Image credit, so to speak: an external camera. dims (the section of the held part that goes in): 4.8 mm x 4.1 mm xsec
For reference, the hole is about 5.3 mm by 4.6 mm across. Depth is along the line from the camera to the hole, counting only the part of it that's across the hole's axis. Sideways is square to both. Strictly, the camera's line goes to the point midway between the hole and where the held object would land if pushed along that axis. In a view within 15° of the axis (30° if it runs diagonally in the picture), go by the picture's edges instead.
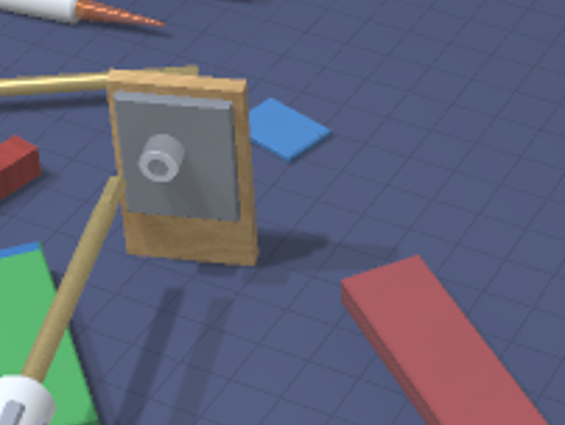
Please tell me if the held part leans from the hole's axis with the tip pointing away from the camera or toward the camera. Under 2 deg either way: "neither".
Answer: neither
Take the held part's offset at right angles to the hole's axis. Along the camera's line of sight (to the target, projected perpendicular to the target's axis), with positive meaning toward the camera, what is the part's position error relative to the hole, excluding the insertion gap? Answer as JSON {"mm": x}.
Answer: {"mm": -3.2}
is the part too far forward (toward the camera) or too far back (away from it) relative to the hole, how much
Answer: too far back, 3.2 mm
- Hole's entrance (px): (157, 167)
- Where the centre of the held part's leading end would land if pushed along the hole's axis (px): (124, 166)
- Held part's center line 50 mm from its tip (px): (51, 333)
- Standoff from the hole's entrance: 0.60 cm
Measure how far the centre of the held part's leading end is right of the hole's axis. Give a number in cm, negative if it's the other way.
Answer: -0.70
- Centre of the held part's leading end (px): (117, 182)
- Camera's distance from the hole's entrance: 43.4 cm
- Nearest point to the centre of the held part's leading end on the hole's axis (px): (150, 184)
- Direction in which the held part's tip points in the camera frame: [0.13, -0.60, 0.79]
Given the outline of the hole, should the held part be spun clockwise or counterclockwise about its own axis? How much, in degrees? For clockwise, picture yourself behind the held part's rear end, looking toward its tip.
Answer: Can't tell exactly from this view: somewhere between 41 deg clockwise and 1 deg counterclockwise. I'd look again from closer, or from another side.
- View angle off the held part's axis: 42 deg
